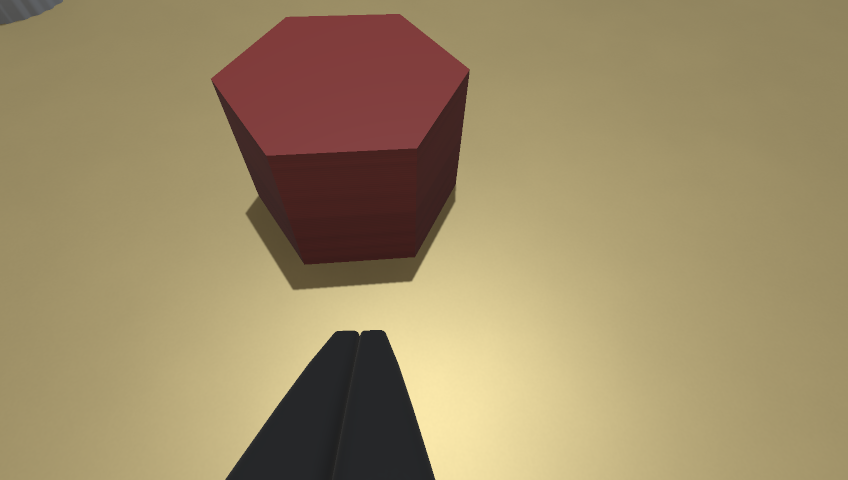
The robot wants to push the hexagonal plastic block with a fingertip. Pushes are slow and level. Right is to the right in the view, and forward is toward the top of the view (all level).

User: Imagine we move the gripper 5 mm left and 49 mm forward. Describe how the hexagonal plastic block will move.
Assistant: It slides along with almost no turn.
